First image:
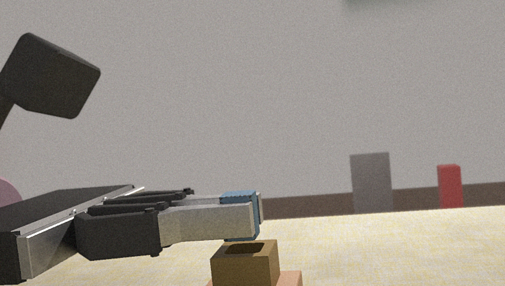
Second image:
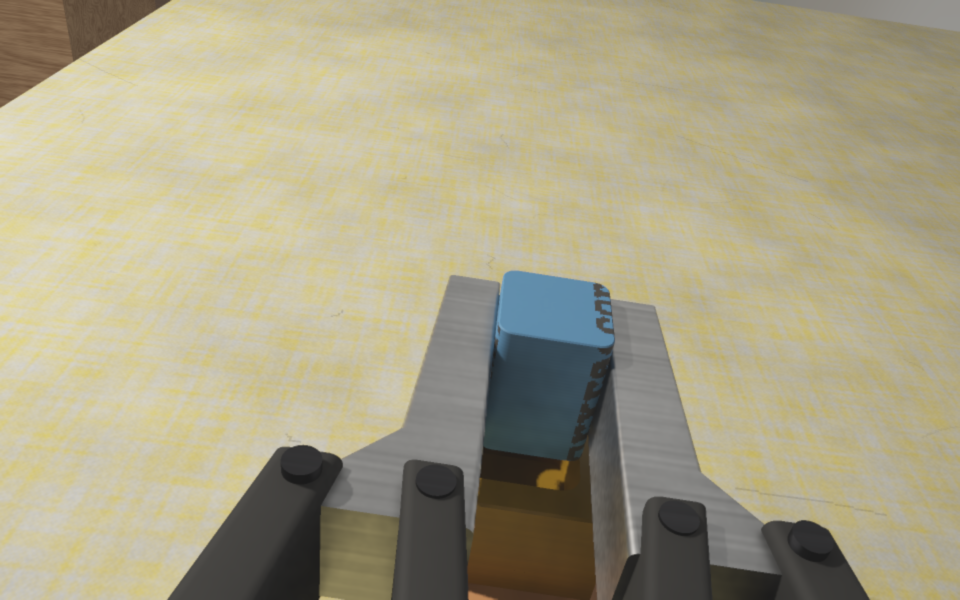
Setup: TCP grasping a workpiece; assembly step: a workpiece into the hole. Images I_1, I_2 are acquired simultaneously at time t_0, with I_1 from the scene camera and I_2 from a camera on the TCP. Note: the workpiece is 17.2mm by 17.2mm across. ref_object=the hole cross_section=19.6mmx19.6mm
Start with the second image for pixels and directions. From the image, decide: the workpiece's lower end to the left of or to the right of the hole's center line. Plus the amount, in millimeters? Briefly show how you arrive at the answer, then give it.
Leading end at [530, 419], hole at [524, 442]
Gap along the axis ≈ 6.3 mm
Pushed straight in, it lands at [524, 445]
Its miss has a component of 1.3 px right
Scale that way ≈ 5.76 px/mm
Offset = 1.3 / 5.76 = 0.2 mm
Final answer: 0.2 mm right
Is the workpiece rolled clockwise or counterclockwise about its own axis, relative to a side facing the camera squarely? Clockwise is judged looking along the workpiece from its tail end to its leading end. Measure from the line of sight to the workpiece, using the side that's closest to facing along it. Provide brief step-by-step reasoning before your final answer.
Across its leading end, its midline runs from [480, 411] to [580, 426]
Square to the camera, that would run from [481, 407] to [580, 431]
So it's rolled about 7° counterclockwise
Final answer: Counterclockwise
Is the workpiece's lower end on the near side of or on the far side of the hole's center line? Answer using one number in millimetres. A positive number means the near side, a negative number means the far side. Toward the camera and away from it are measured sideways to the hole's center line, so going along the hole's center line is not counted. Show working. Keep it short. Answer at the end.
The second image: leading end at [530, 419], hole at [524, 442]
The first image: leading end at [242, 236], hole at [244, 248]
Let g be the gap along the axis, d the offset away from the second image's camera, and s the offset to the right in the second image
s ≈ 0.2 mm
In the second image it looks 4.0 mm out along the axis: 0.72 g + 0.7 d = 4.0
In the first image it looks 6.0 mm out along the axis: 0.96 g - 0.1 d - 0.26 s = 6.0
Solving: g = 6.2 mm, d = -0.7 mm
Final answer: 0.7
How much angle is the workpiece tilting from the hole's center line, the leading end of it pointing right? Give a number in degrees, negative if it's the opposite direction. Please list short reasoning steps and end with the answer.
Leading end at [530, 419]
20 mm back along its center line: [552, 325]
If it were straight, that would be at [552, 325]
The difference has a component of 0.2 px right
At about 6.5 px/mm, that's 0.2 / 6.5 = 0.0 mm
Its tail end leans asin(0.0 / 20) = 0° that way
Final answer: 0
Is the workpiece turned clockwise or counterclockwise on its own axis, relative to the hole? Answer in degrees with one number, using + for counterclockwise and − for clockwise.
0
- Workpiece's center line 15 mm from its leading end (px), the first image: [239, 209]
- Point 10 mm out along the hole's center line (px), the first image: [242, 229]
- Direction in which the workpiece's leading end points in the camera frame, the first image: [0.10, 0.99, 0.07]
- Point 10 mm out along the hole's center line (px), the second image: [533, 399]
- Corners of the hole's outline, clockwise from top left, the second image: [473, 396], [577, 412], [580, 493], [463, 475]
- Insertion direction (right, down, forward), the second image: [-0.13, 0.81, 0.57]
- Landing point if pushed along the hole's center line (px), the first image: [243, 248]
